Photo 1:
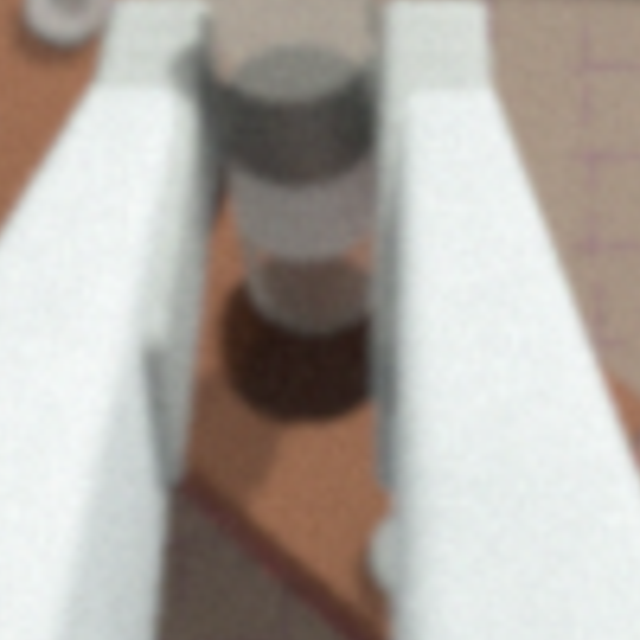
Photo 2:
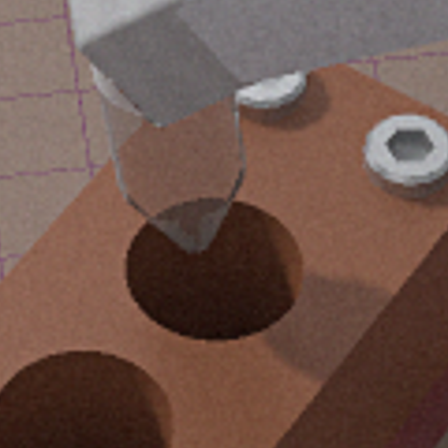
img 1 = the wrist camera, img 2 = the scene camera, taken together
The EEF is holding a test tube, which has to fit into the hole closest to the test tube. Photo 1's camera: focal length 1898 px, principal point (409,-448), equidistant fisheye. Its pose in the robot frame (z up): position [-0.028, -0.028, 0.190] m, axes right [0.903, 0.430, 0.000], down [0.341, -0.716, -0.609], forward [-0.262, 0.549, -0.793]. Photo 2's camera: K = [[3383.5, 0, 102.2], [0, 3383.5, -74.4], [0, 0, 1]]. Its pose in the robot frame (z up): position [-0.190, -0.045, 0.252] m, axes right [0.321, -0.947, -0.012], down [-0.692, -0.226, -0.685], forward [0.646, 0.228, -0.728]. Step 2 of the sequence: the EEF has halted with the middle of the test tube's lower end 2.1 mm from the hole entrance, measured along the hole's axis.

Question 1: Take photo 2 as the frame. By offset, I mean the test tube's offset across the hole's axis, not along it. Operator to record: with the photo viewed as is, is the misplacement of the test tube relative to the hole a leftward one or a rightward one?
Leftward

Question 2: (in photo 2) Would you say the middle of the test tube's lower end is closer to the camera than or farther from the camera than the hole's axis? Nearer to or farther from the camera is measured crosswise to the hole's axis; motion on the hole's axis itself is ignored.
farther

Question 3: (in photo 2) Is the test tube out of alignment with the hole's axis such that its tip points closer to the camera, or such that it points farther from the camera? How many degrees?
farther, 1 degree
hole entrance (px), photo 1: (306,338)
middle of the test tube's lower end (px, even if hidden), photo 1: (321,314)
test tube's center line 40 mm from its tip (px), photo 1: (288,22)
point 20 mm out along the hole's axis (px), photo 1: (290,260)
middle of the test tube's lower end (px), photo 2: (195,239)
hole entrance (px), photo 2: (214,268)
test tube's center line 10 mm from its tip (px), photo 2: (178,153)
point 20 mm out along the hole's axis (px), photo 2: (218,86)
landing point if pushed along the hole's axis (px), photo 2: (195,257)
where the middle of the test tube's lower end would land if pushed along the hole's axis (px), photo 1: (323,321)
